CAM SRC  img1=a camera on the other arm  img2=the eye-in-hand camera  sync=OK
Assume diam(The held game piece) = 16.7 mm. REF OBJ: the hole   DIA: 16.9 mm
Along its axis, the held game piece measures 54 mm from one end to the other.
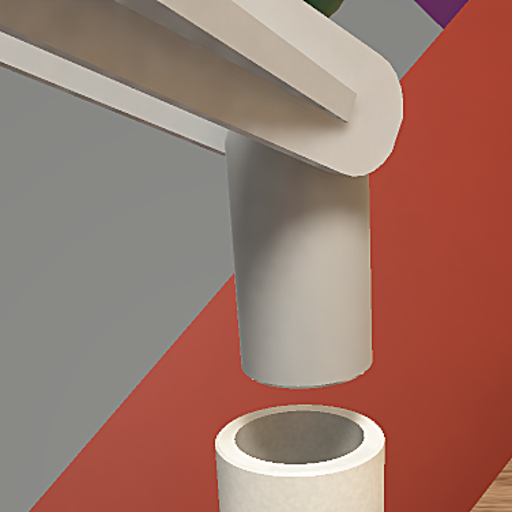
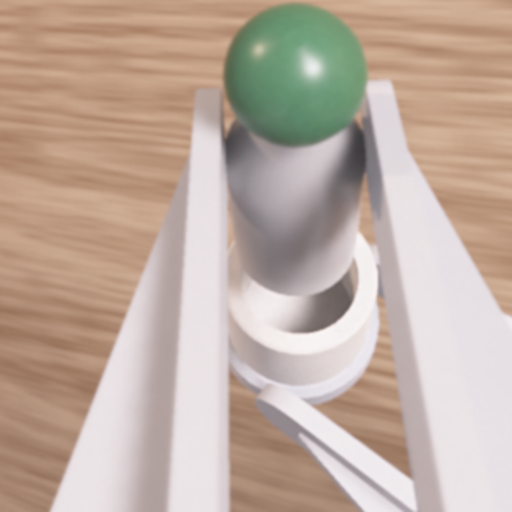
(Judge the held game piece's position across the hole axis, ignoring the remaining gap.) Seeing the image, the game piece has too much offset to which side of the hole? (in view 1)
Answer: The right

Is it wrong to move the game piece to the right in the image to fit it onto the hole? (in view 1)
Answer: Yes

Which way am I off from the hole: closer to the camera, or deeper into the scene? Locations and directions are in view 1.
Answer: Deeper into the scene.
